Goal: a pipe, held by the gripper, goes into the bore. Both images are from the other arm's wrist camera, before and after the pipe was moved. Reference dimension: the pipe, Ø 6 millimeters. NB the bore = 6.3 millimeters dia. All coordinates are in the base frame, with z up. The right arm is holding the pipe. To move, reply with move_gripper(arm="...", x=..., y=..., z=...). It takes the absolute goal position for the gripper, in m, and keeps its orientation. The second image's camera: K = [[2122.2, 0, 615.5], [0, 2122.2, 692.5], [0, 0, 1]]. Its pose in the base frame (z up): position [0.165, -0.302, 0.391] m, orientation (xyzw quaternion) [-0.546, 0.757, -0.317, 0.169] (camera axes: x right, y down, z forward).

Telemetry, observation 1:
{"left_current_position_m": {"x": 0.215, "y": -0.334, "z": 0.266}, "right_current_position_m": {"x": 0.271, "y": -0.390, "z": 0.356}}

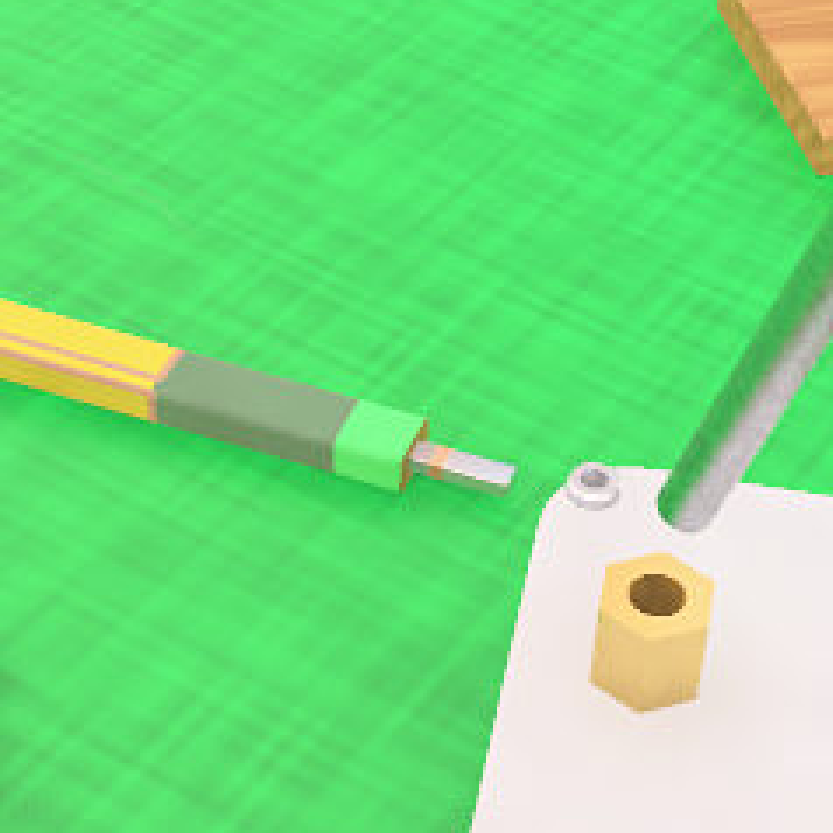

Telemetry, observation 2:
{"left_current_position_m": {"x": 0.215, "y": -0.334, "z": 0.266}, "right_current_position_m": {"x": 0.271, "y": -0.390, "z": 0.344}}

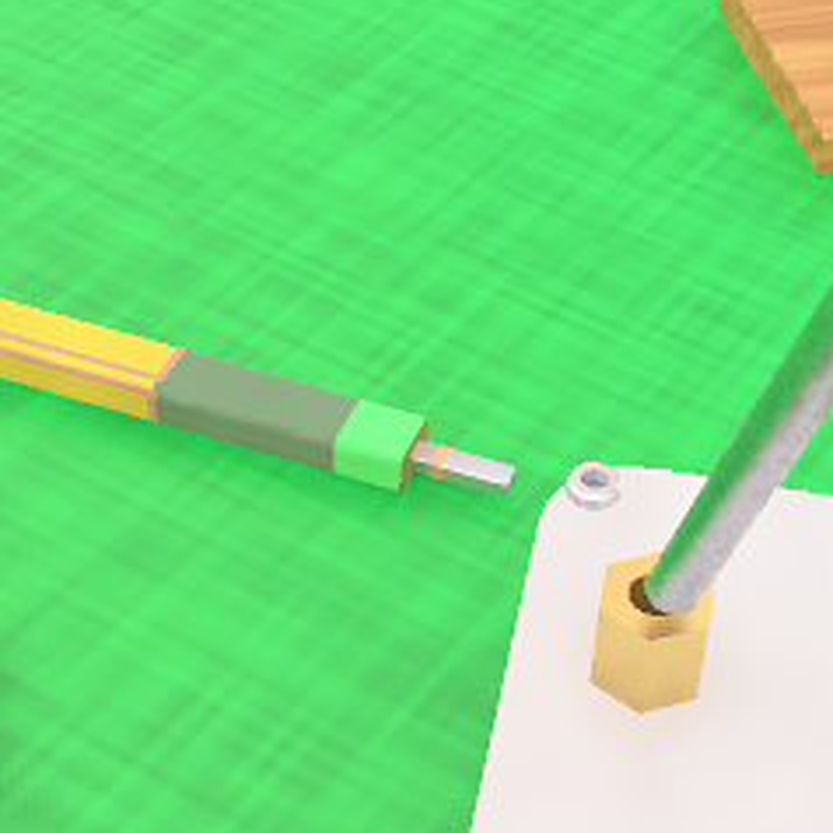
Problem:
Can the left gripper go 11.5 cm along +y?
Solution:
move_gripper(arm="left", x=0.215, y=-0.219, z=0.266)

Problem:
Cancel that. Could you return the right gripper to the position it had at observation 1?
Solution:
move_gripper(arm="right", x=0.271, y=-0.390, z=0.356)

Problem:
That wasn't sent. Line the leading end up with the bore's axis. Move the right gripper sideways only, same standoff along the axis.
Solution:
move_gripper(arm="right", x=0.274, y=-0.390, z=0.344)
